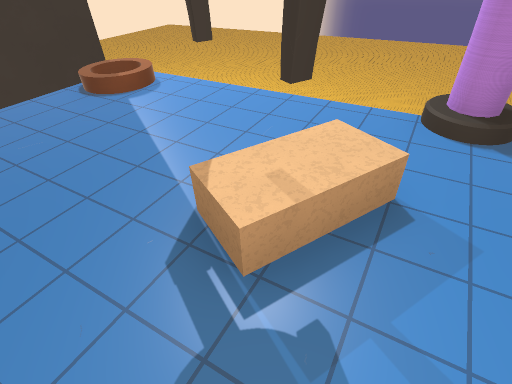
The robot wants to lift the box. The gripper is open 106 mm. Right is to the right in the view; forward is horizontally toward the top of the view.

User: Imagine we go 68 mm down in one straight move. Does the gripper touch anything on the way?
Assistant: Yes
